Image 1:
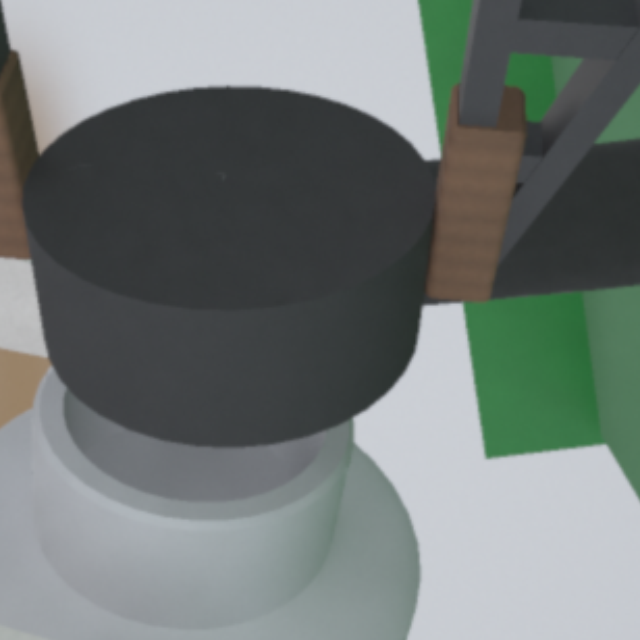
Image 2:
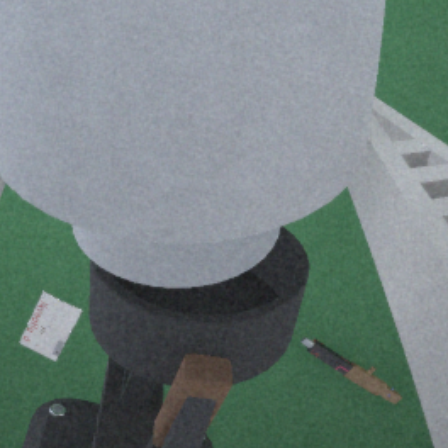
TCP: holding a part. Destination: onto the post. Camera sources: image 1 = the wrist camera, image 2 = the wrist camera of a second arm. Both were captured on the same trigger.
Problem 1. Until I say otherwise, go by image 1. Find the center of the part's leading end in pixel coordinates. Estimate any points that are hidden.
[232, 315]
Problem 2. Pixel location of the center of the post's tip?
[196, 406]
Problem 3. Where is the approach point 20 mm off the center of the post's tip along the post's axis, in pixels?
[213, 256]
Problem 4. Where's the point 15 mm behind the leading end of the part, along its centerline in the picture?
[229, 199]
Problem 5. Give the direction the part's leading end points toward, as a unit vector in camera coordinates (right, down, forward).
[0.00, 0.77, 0.64]
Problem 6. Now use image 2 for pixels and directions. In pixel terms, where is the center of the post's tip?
[176, 219]
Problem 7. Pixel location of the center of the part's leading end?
[201, 251]
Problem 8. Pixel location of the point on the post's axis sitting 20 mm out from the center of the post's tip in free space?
[175, 295]
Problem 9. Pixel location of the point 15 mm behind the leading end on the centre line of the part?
[193, 308]
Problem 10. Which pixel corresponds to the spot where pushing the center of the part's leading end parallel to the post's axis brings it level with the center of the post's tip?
[203, 211]
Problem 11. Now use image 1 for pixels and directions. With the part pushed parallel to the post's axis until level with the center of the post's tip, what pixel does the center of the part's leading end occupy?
[223, 384]
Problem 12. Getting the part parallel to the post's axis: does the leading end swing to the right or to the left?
Left
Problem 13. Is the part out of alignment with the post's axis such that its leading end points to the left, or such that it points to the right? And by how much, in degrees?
Right, 7°
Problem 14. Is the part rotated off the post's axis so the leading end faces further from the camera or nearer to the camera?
Further
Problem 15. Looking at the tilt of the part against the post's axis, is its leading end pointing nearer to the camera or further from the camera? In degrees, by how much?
Further, 4°
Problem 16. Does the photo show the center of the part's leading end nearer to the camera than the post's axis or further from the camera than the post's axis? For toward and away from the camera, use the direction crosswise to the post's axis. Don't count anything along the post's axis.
Further
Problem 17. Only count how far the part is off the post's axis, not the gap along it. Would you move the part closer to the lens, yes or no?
Yes
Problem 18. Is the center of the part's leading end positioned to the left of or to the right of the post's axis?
Right
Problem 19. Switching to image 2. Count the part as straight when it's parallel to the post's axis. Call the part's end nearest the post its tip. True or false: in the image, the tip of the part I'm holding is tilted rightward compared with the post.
True
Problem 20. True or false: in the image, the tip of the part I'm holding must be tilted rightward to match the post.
False
